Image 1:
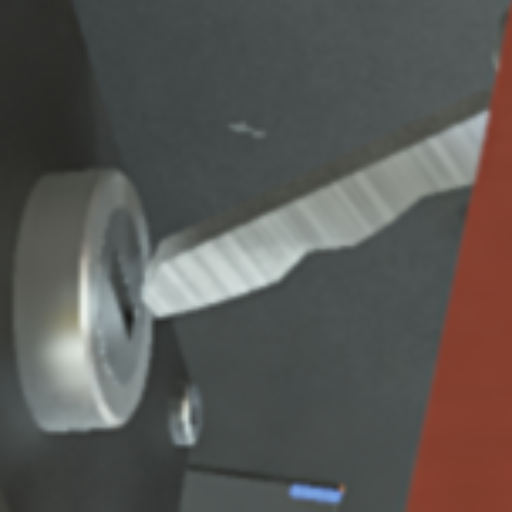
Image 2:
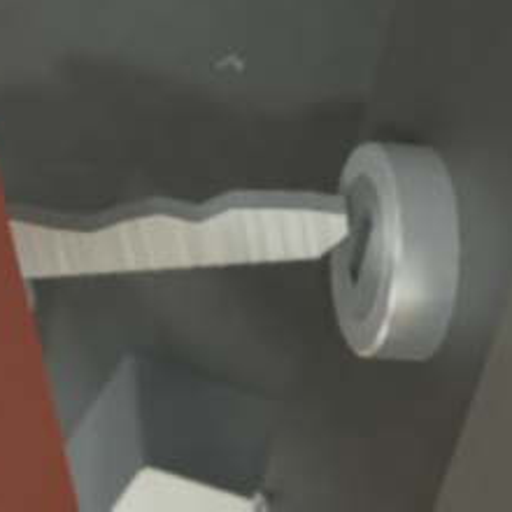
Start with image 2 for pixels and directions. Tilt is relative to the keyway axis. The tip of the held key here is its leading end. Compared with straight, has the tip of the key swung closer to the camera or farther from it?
closer
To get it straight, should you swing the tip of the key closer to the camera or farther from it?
farther
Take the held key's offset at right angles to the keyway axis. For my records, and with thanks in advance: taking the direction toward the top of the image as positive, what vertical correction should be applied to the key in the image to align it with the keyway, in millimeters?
-2.7 mm
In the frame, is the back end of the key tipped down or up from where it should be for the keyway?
down
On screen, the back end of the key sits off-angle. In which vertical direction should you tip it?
Up
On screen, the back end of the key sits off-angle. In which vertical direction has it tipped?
Down
